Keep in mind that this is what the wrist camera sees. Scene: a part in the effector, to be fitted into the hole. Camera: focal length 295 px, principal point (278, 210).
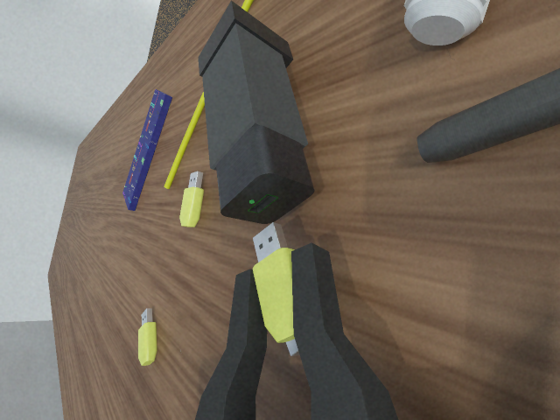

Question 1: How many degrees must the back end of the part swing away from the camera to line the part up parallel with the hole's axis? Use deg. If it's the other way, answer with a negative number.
+5
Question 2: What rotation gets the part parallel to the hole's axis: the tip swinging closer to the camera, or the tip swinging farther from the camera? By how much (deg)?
5° closer
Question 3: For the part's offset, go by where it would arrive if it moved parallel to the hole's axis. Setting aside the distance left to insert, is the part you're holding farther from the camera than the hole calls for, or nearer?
Farther
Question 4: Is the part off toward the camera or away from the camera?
away from the camera
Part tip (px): (266, 231)
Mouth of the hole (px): (262, 204)
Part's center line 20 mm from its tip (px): (279, 279)
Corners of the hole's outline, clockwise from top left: (248, 210), (267, 194), (277, 197), (258, 212)
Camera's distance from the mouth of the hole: 11.4 cm
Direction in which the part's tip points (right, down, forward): [-0.25, -0.81, 0.53]
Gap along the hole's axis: 9.4 mm
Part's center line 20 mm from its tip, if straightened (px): (275, 282)
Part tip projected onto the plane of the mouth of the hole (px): (262, 209)
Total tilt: 6°
